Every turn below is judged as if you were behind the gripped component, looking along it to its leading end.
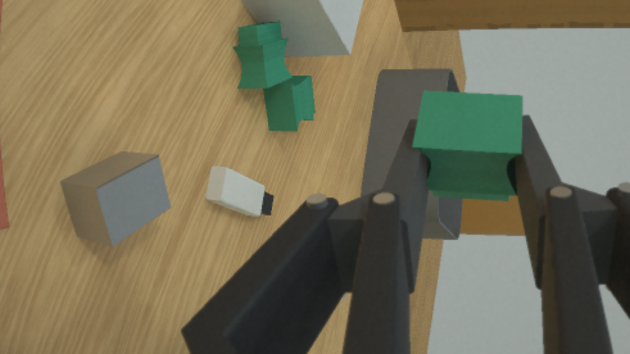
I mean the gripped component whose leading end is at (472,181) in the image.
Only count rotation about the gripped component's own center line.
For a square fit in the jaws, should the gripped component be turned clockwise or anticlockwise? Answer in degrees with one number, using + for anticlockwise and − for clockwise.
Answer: 7
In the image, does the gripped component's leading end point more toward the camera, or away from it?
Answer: away
